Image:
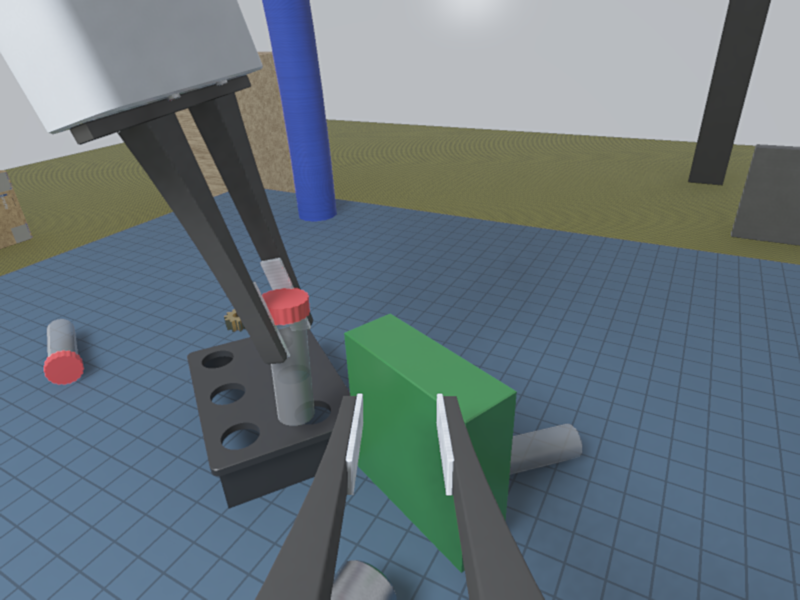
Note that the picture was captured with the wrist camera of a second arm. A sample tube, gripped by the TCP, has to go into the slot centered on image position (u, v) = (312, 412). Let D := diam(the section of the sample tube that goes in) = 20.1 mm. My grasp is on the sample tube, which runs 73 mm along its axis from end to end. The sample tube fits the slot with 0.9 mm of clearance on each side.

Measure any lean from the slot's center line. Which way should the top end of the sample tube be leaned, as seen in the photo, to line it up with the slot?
Left

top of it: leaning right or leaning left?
right

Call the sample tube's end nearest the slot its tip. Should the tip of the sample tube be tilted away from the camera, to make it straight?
Yes

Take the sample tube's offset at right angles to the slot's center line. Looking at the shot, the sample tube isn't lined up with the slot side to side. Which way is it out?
Left

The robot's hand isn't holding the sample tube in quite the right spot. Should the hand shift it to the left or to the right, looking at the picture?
It should shift it to the right.

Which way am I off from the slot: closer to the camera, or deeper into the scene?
Closer to the camera.

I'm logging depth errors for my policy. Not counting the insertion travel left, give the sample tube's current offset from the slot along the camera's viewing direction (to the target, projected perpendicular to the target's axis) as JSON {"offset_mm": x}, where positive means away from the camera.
{"offset_mm": -16}
